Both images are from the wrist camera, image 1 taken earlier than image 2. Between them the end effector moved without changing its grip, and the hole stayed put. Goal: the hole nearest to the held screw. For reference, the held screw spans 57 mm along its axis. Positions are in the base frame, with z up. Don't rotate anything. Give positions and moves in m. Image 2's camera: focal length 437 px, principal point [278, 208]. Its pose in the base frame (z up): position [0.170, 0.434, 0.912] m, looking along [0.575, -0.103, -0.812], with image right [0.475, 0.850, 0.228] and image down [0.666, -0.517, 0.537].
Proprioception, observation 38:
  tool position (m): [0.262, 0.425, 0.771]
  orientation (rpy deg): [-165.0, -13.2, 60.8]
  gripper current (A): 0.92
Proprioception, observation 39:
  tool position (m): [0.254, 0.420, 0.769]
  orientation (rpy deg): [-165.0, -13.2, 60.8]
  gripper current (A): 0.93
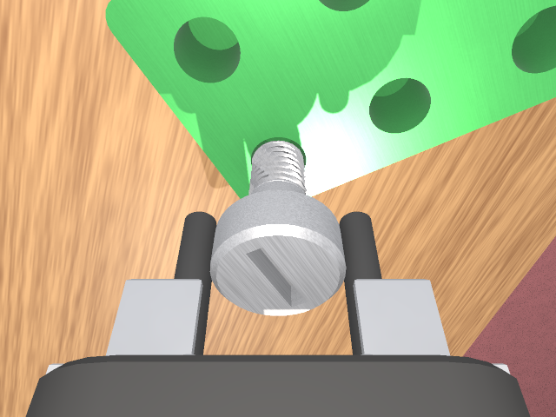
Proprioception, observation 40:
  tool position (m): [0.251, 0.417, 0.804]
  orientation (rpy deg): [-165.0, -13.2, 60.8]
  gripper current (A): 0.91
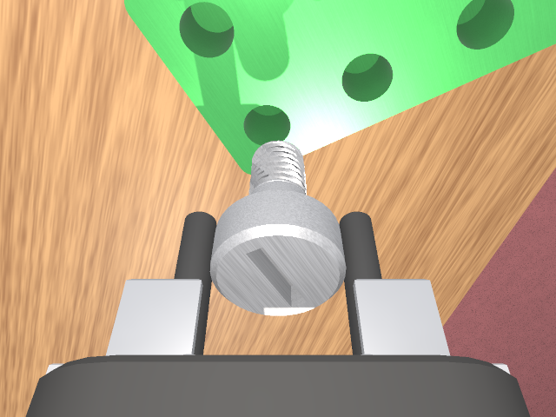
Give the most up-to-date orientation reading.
[-165.0, -13.2, 60.8]
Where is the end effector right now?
[0.251, 0.417, 0.804]
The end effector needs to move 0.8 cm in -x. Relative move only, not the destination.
[-0.008, 0.000, 0.000]
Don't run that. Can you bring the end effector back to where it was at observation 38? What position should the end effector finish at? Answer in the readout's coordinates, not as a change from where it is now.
[0.262, 0.425, 0.771]
